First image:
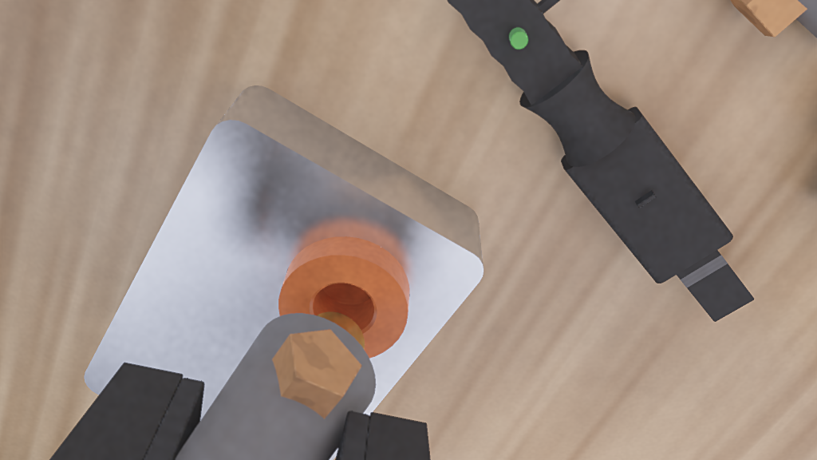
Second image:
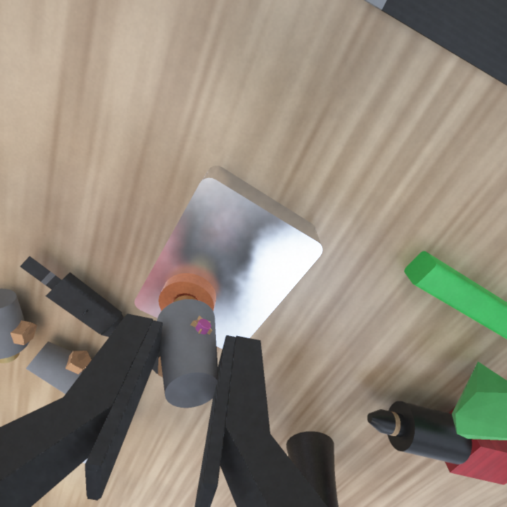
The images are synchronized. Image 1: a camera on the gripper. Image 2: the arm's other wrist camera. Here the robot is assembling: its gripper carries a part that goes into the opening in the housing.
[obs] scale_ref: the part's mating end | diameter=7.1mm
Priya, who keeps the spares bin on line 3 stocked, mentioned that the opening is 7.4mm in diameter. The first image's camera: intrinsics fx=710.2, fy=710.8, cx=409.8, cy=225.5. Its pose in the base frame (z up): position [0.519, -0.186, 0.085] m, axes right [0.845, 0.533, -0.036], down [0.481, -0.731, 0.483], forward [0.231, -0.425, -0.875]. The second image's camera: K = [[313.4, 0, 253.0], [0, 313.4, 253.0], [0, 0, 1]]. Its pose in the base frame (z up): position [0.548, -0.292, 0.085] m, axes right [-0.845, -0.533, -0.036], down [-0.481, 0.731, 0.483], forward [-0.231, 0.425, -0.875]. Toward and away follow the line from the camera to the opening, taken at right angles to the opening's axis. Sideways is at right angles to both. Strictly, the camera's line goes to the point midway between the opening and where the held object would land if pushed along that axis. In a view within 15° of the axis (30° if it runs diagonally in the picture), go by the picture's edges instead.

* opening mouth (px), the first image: (343, 310)
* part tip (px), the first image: (337, 336)
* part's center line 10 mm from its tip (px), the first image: (300, 389)
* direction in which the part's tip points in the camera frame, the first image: [0.31, -0.43, 0.85]
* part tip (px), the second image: (185, 305)
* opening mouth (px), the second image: (186, 304)
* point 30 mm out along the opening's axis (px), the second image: (151, 401)
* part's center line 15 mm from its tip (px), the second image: (188, 347)
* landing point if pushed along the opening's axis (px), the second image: (187, 299)
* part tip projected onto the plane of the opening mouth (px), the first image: (340, 323)
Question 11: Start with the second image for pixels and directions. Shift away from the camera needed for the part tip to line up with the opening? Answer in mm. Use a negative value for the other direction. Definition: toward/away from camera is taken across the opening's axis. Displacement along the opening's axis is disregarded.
1.8
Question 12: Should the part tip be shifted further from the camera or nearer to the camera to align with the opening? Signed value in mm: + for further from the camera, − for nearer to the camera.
1.8
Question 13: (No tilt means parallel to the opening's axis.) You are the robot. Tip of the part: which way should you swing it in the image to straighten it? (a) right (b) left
a
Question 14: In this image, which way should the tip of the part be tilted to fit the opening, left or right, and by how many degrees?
Right, 16 degrees
